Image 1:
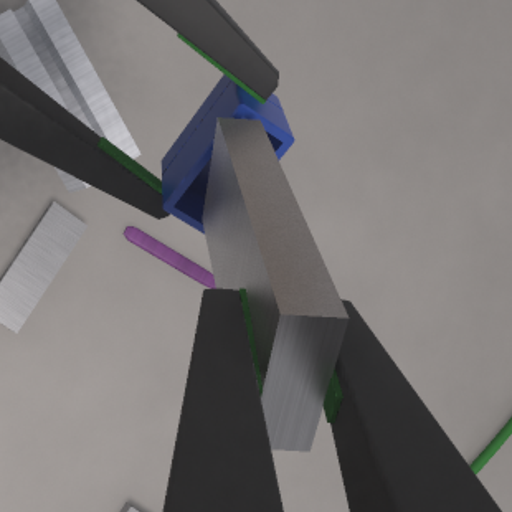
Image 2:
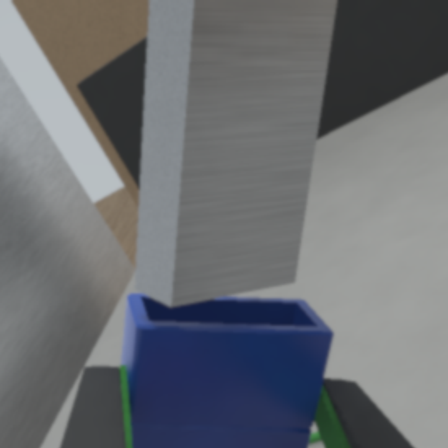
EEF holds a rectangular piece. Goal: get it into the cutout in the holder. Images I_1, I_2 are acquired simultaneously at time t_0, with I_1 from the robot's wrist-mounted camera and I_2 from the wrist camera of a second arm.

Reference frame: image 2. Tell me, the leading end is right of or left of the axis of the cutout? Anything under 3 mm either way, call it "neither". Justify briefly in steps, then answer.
Leading end at (216, 286), cutout at (226, 311)
Gap along the axis ≈ 4.1 mm
Pushed straight in, it lands at (212, 314)
Its miss has a component of 13.7 px left
Scale that way ≈ 7.21 px/mm
Offset = 13.7 / 7.21 = 1.9 mm
So: neither
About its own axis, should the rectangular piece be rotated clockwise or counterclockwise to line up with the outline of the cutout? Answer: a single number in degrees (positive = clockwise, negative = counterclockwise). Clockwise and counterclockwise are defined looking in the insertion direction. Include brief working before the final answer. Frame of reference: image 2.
Across its leading end, its midline runs from (152, 298) to (274, 275)
Matched to the cutout, that would run from (138, 286) to (293, 286)
So it's rolled about 28° counterclockwise
So: +28
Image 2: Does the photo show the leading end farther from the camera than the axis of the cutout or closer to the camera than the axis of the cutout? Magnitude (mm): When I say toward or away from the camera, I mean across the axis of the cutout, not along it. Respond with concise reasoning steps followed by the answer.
Image 2: leading end at (216, 286), cutout at (226, 311)
Image 1: leading end at (230, 172), cutout at (226, 175)
Let g be the gap along the axis, d the offset away from image 2's camera, and s the offset to the right in image 2
s ≈ -1.9 mm
In image 2 it looks 3.2 mm out along the axis: 0.94 g + 0.33 d = 3.2
In image 1 it looks -0.5 mm out along the axis: 0.43 g + 0.79 d + 0.43 s = -0.5
Solving: g = 4.0 mm, d = -1.8 mm
So: 1.8 mm closer
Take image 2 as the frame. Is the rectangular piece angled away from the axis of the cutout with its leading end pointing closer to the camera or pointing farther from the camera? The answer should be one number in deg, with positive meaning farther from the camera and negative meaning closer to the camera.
-1
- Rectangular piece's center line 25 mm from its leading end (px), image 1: (248, 232)
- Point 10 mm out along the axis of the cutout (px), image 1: (230, 198)
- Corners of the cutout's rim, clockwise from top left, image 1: (242, 116), (283, 142), (211, 230), (173, 206)
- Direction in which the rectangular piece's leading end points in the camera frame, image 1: [0.01, -0.56, 0.83]
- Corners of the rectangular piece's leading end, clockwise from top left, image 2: (134, 289), (254, 268), (295, 282), (171, 306)
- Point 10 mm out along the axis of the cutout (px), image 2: (237, 241)
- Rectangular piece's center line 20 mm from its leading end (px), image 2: (231, 132)
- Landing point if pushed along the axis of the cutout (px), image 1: (228, 163)
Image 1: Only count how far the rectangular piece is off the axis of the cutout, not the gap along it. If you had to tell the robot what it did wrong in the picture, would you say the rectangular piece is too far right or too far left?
I'd say it's too far right.
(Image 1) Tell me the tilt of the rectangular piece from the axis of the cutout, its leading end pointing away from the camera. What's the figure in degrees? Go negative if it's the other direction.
+1
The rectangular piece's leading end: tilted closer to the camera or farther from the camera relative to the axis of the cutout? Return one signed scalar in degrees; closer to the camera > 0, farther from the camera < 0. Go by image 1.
-1
